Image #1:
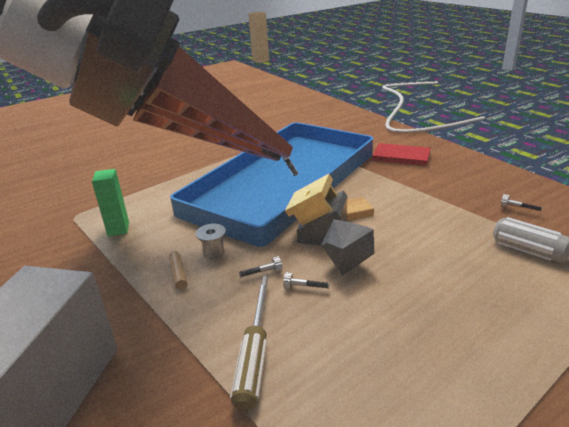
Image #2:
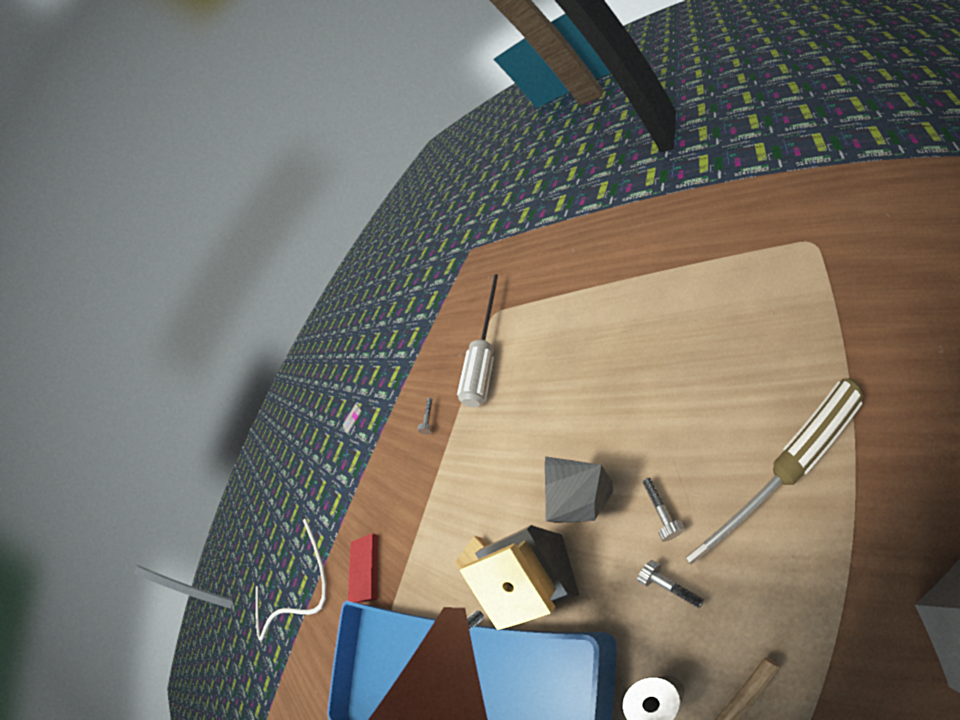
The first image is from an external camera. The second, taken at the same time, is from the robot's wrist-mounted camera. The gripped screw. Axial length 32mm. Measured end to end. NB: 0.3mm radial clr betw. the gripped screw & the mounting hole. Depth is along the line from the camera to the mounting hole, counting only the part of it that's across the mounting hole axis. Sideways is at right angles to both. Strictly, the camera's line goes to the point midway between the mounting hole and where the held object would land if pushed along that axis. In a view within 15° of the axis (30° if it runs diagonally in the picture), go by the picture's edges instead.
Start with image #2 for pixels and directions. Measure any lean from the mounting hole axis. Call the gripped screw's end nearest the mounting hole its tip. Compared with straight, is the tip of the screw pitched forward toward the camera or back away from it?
The tip is pitched back away from the camera.
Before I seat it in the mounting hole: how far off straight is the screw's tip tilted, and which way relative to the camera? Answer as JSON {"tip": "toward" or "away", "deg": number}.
{"tip": "away", "deg": 7.4}
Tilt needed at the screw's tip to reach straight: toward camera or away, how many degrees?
Toward, 7.4°
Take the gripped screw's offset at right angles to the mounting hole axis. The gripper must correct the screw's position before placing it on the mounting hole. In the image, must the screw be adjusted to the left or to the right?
To the right
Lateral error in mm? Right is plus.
-1 mm
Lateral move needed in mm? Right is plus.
1 mm
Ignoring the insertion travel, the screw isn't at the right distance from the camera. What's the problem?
It's too far from the camera.
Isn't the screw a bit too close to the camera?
No
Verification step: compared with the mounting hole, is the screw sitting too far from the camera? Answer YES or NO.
YES
